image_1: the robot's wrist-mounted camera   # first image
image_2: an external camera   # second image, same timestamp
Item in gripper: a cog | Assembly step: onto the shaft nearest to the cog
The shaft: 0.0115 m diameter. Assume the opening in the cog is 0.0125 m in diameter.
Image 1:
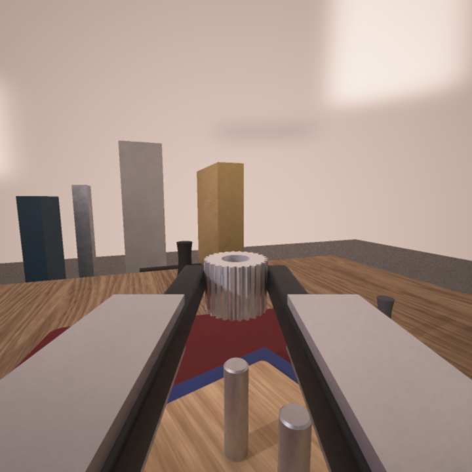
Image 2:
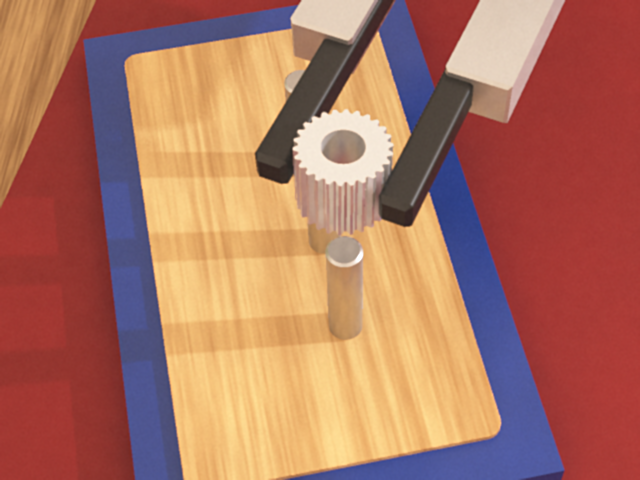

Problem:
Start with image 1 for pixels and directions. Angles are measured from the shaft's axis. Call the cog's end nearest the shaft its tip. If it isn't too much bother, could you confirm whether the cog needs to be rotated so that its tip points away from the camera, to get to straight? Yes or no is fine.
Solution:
No
